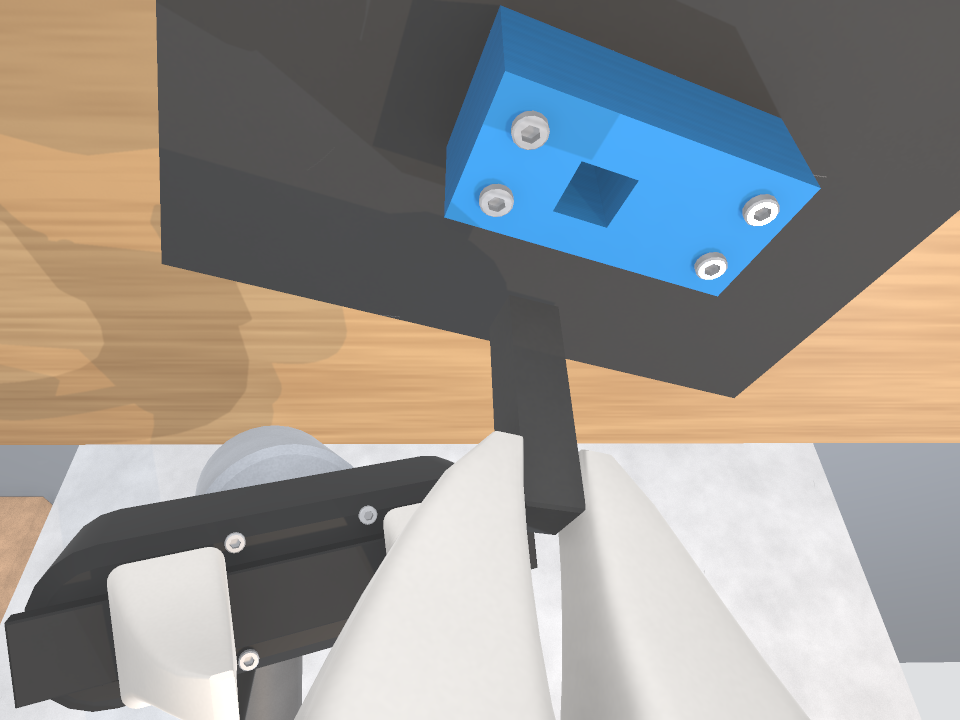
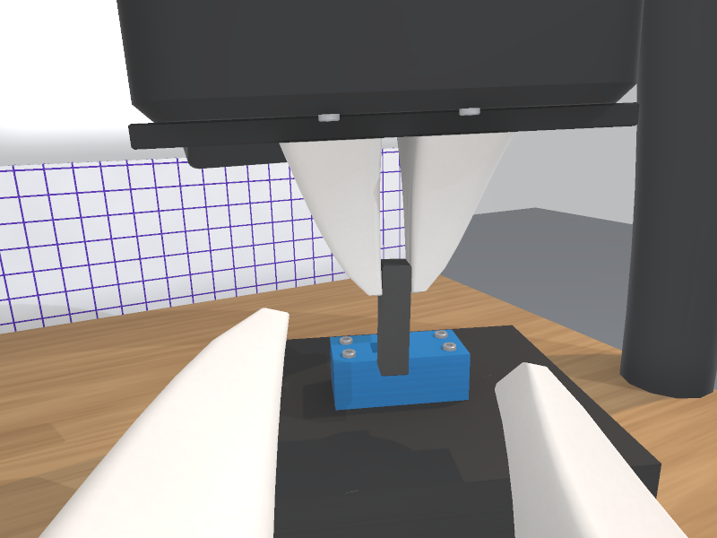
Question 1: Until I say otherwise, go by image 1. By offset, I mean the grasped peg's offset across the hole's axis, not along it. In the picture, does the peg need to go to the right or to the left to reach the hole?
It needs to go to the right.
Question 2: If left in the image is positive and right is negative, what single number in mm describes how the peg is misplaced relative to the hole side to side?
+12.3 mm
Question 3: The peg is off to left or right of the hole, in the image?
Left
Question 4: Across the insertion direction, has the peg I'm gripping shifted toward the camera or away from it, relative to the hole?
It has shifted away from the camera.
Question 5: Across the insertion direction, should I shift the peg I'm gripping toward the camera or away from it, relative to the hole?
I should shift it toward the camera.
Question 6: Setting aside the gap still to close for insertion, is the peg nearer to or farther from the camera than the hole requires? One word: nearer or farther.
farther
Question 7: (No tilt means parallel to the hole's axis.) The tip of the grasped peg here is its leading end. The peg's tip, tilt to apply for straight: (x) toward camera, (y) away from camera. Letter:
y
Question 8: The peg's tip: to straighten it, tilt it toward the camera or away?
Away, by 2°.
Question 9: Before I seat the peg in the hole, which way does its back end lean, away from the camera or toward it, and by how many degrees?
Away from the camera, by 2 degrees.
